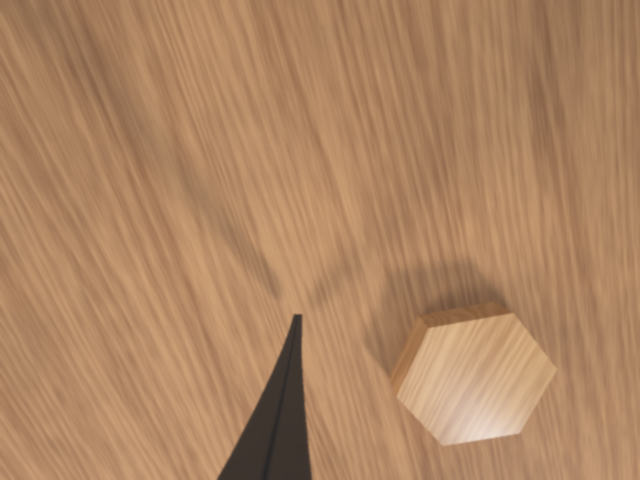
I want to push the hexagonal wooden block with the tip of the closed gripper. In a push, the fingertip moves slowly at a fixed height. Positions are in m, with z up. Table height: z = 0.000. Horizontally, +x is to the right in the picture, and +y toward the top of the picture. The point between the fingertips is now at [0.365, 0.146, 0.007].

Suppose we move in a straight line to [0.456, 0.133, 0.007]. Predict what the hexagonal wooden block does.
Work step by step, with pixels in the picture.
The push goes from [298, 322] to [469, 343].
In the picture, it goes mostly right.
The center of mass is at [468, 374].
The push's line passes above the center of mass.
Pushing right, above the center of mass, turns it clockwise.
Answer: It slides, and turns clockwise by about 20° (seen from above).
